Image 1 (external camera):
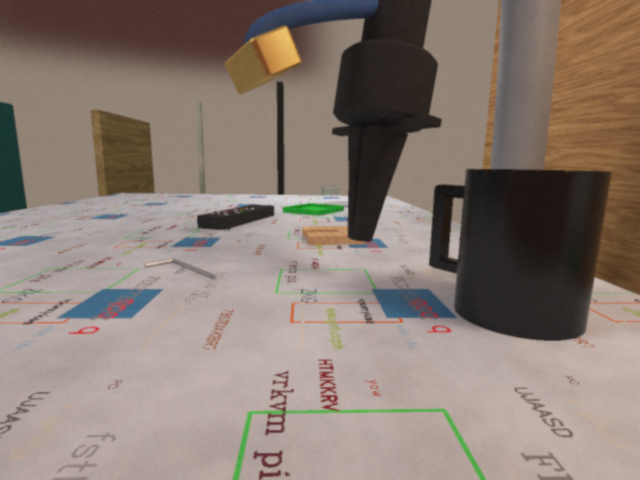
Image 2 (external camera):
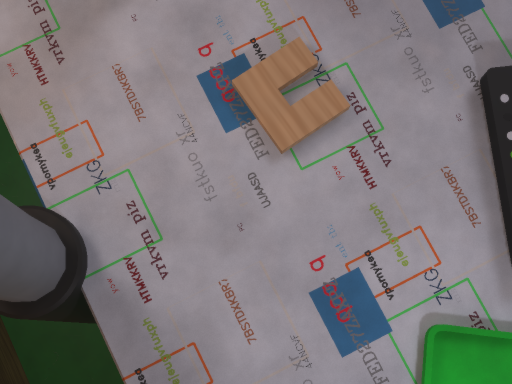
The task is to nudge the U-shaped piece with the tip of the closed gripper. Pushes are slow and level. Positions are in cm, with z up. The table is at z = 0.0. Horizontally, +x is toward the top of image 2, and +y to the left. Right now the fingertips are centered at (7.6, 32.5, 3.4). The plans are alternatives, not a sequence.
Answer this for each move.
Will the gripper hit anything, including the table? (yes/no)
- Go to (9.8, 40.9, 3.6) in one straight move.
yes
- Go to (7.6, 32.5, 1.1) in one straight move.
no
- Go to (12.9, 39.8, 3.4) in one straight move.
yes
